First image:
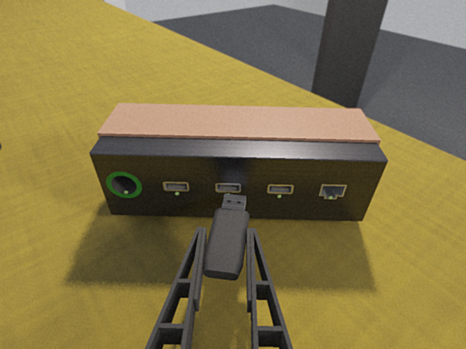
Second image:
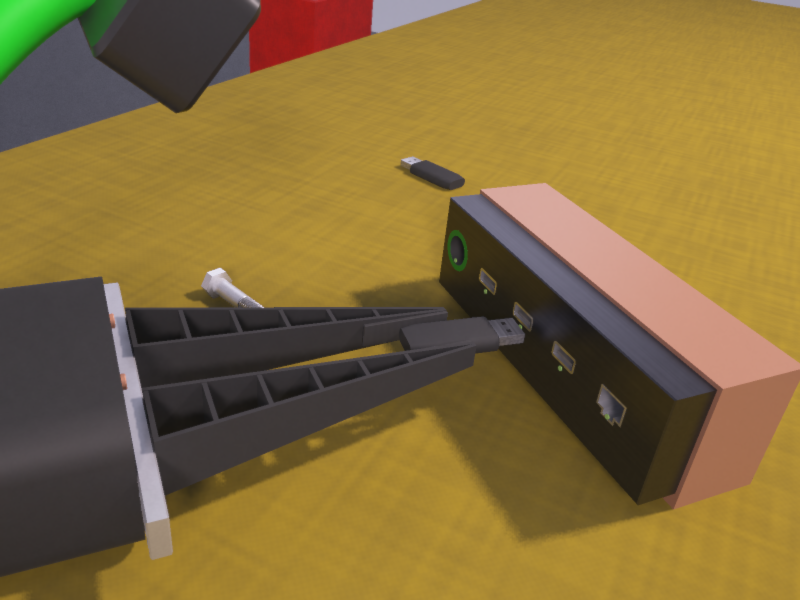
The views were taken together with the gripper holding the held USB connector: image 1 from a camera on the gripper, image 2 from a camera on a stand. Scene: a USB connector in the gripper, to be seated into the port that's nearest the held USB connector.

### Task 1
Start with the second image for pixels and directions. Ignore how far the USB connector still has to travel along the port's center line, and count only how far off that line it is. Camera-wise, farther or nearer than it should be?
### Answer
Nearer
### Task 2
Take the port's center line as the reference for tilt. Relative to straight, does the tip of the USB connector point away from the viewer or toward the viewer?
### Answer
toward
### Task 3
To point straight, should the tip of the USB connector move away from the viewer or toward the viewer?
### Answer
away
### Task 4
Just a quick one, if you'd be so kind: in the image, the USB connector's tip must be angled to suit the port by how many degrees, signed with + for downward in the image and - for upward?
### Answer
-4°
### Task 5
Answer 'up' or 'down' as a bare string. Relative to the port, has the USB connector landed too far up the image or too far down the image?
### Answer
down
